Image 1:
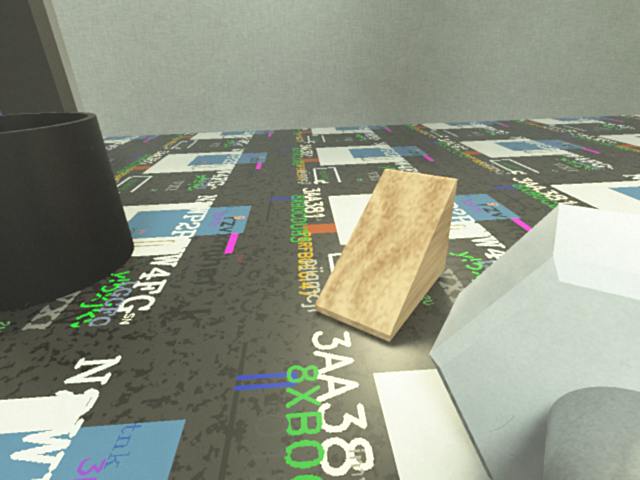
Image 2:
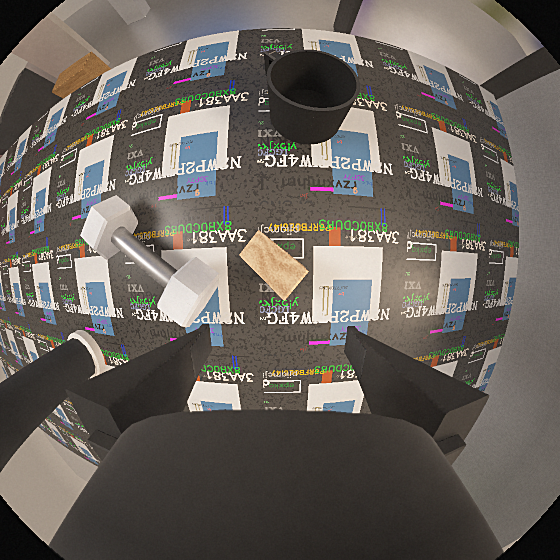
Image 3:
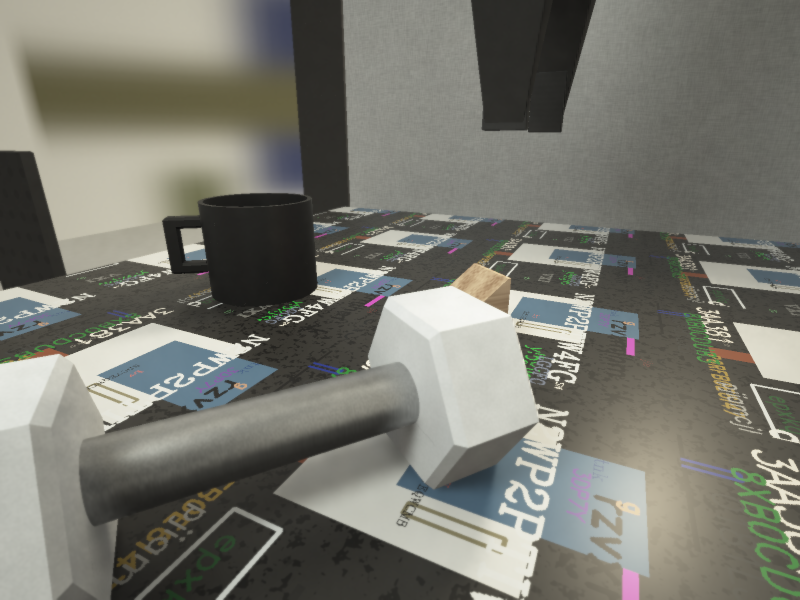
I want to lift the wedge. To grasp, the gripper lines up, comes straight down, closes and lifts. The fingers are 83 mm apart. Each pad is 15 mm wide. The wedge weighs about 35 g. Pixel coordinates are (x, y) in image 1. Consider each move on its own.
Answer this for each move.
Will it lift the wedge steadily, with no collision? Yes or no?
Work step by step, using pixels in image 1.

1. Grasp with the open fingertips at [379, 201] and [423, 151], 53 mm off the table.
Way in: clear.
Between the pads: nothing. They close 5 mm short of it.
Answer: No

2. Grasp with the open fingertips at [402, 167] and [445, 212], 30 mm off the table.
Way in: a finger hits the wedge at [440, 179].
Answer: No
